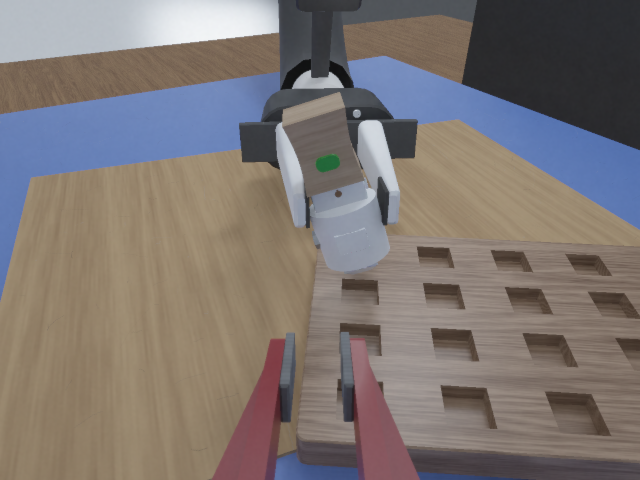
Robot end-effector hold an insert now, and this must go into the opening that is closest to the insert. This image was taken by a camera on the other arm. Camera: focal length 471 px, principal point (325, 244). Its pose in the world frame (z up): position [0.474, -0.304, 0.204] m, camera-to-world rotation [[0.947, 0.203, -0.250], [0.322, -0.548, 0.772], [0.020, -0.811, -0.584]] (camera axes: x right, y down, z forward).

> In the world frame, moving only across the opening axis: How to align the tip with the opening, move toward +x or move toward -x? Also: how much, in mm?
0.6 mm +x
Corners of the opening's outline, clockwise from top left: (342, 278), (377, 280), (379, 305), (340, 303)
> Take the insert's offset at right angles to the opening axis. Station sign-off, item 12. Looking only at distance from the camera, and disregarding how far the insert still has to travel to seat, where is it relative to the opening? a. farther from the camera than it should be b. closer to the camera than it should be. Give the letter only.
a
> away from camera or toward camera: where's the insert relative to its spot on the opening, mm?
away from camera, 1.8 mm
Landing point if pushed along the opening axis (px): (359, 288)
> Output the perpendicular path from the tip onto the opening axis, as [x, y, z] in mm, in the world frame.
[0.6, -1.7, 0.0]
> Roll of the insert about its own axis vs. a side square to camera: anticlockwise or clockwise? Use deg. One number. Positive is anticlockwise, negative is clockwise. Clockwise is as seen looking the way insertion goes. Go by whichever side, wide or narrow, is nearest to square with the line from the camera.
-2.8
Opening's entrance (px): (360, 291)
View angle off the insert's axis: 54.6°
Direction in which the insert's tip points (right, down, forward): [0.28, 0.80, 0.52]
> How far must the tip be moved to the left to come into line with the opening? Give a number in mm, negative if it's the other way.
-0.3
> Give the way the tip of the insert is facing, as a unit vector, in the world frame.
[0.30, 0.05, -0.95]
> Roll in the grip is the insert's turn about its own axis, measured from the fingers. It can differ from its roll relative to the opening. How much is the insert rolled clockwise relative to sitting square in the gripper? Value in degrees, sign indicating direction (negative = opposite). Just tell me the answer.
0.3
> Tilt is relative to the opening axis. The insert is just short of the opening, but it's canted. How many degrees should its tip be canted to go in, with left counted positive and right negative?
+17.7°
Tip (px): (361, 266)
